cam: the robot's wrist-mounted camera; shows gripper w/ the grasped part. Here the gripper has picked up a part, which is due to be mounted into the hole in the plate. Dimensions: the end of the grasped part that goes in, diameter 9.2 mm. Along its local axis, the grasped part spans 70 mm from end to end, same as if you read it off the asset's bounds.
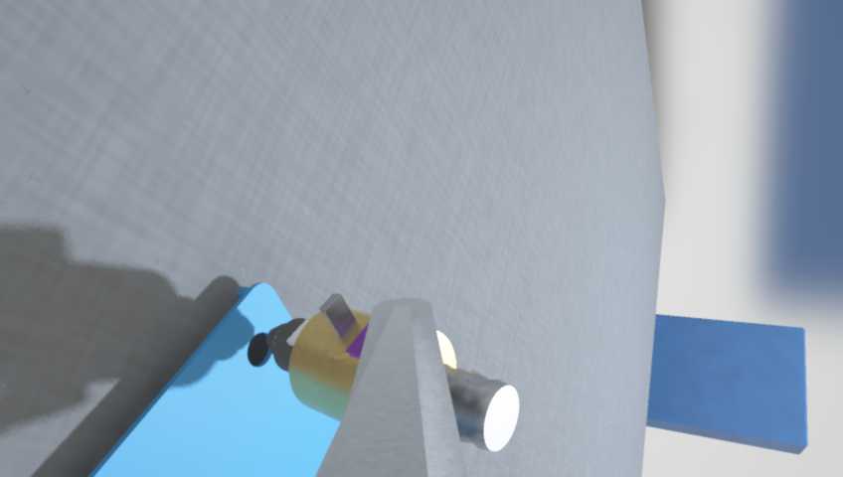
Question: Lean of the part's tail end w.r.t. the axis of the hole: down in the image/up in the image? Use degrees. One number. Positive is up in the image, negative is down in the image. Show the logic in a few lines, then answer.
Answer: Leading end at [274, 337]
50 mm back along its center line: [417, 388]
If it were straight, that would be at [442, 364]
The difference has a component of 27.2 px down in the image
At about 4.78 px/mm, that's 27.2 / 4.78 = 5.7 mm
Its tail end leans asin(5.7 / 50) = 7° that way, so its leading end points up in the image
=> -7
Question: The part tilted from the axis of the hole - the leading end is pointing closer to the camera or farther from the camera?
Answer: farther
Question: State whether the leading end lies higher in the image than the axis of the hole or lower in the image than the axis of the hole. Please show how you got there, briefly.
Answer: Leading end at [274, 337], hole at [260, 349]
Gap along the axis ≈ 5.9 mm
Pushed straight in, it lands at [258, 334]
Its miss has a component of 14.6 px up in the image
Scale that way ≈ 3.78 px/mm
Offset = 14.6 / 3.78 = 3.9 mm
=> higher
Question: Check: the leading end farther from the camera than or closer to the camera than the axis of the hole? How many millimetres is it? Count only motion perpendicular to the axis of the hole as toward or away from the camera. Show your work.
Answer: Leading end at [274, 337], hole at [260, 349]
Gap along the axis ≈ 5.9 mm
Pushed straight in, it lands at [258, 334]
Its miss has a component of 5.4 px closer to the camera
Scale that way ≈ 2.63 px/mm
Offset = 5.4 / 2.63 = 2.1 mm
=> closer, 2.1 mm
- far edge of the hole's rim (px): [272, 351]
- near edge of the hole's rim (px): [247, 347]
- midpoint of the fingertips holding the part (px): [406, 374]
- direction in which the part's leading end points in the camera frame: [-0.77, -0.10, 0.63]
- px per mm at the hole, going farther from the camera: 2.6
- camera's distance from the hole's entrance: 15.8 cm
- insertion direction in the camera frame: [-0.88, -0.03, 0.48]
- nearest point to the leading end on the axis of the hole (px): [276, 352]
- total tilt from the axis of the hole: 11 deg
